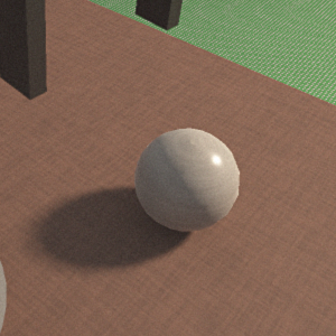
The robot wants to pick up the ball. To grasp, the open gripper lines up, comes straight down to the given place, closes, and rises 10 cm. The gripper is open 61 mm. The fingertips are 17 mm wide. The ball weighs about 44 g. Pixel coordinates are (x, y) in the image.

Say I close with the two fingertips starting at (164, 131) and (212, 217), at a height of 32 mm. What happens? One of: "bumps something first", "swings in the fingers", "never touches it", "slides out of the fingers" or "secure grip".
secure grip
